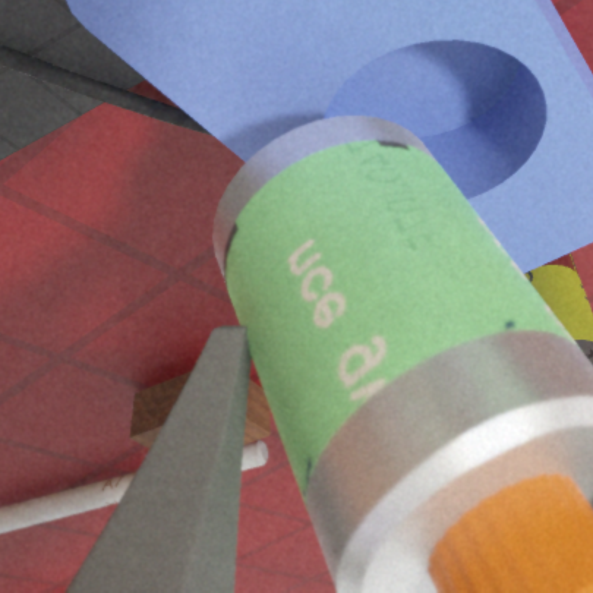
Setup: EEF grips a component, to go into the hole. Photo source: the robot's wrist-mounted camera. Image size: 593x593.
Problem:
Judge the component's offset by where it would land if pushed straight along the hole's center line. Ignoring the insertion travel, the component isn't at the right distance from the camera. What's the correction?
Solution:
Bring it closer to the camera.
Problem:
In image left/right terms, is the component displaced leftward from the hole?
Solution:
Yes
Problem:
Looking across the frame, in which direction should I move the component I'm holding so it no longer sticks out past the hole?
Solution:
To the right.
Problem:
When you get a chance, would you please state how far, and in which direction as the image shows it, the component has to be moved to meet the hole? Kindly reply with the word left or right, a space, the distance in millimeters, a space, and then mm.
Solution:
right 20.1 mm
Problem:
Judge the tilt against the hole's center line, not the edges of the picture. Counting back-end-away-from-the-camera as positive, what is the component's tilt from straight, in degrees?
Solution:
-7 degrees
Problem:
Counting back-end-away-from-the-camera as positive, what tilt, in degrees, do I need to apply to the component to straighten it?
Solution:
7 degrees
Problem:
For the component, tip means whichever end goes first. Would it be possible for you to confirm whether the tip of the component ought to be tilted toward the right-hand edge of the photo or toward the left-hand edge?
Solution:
It ought to be tilted toward the right-hand edge.
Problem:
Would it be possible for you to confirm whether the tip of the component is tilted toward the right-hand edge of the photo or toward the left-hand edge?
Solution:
It is tilted toward the left-hand edge.
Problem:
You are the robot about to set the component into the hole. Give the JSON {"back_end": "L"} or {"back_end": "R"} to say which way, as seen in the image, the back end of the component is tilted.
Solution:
{"back_end": "R"}
